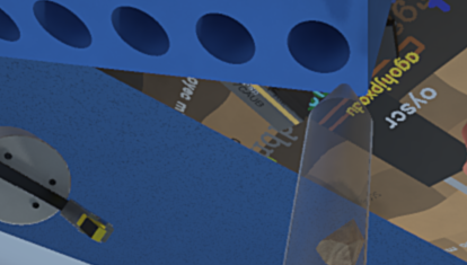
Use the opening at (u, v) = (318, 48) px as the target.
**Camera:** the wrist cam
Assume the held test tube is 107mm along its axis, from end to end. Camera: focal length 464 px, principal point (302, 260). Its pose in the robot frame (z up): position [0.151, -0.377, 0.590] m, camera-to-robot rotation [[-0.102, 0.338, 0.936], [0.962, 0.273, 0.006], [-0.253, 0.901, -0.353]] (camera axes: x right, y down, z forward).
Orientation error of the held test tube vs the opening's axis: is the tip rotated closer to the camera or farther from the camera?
Farther
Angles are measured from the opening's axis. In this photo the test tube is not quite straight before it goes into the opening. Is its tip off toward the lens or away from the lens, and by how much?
Away from the lens, 14.4°
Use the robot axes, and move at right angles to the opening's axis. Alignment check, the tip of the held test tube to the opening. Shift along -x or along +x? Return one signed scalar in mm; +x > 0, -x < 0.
-2.3
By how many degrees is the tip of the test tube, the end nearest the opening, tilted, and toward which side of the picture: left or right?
5.3° to the left
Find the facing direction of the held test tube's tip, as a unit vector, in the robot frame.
[0.24, -0.11, -0.96]
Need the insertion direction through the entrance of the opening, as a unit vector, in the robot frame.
[0.00, 0.00, -1.00]
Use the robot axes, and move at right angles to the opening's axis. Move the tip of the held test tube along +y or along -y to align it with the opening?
-y
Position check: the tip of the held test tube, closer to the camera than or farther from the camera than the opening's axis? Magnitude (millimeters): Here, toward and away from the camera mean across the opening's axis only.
Farther, 1.5 mm
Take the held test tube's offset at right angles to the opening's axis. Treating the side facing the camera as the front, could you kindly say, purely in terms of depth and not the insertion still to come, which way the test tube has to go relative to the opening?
Toward the front
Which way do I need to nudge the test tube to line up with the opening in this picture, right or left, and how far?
Left, 13.2 mm
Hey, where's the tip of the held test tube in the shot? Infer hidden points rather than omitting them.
(344, 89)
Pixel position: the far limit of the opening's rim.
(312, 71)
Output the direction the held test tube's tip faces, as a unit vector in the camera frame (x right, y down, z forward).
[0.12, -0.82, 0.57]
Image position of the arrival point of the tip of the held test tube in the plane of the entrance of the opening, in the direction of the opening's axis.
(351, 63)
